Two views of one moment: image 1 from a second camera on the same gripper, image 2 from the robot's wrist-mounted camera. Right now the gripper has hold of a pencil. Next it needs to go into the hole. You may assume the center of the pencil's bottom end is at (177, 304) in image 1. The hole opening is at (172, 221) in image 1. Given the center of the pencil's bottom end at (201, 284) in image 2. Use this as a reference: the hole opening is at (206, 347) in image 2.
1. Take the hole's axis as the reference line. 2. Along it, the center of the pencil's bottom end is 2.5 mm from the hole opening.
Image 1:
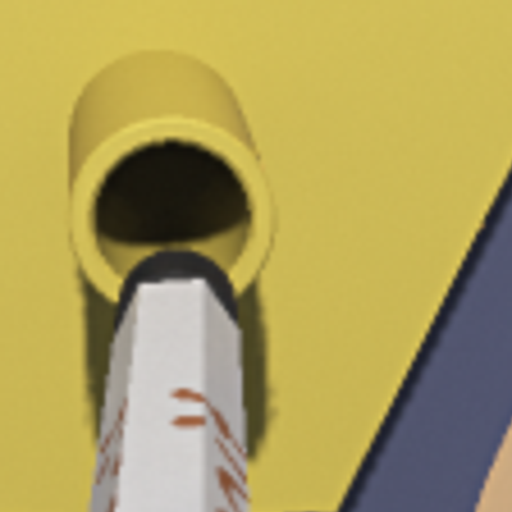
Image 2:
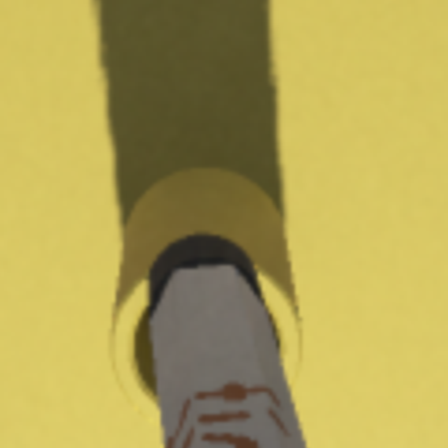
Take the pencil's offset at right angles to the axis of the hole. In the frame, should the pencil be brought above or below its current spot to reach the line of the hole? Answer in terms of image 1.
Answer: Above
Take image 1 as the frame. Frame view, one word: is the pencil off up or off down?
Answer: down
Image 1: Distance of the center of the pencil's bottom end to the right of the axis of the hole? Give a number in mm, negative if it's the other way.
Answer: 0.4
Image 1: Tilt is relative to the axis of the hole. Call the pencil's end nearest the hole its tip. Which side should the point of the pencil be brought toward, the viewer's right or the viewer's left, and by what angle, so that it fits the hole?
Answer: The viewer's left, 3.1°
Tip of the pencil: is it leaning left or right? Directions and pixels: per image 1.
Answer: Right.
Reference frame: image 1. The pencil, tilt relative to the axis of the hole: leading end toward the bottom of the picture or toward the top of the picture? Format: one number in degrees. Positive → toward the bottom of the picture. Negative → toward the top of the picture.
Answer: 0.8
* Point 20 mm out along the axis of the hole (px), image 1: (181, 277)
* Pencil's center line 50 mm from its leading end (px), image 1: (169, 489)
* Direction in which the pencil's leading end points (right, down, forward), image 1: [0.05, -0.15, 0.99]
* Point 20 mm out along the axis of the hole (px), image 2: (207, 414)
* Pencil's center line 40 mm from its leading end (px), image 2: (231, 429)
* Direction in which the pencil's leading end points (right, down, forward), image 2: [-0.05, -0.18, 0.98]
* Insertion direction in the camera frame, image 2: [0.00, -0.17, 0.99]
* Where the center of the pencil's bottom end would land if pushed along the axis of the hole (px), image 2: (201, 277)
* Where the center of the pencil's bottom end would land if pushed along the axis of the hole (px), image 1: (176, 296)
